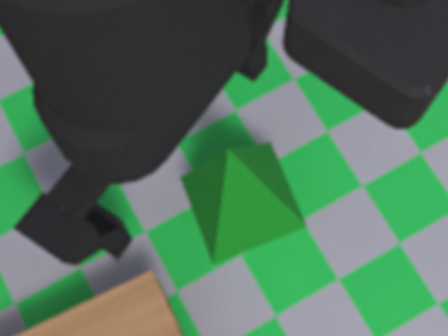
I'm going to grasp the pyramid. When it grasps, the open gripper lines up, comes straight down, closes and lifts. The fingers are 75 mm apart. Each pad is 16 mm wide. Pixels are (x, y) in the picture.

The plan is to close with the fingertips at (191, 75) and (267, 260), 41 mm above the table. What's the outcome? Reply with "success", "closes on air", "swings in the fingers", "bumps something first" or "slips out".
success
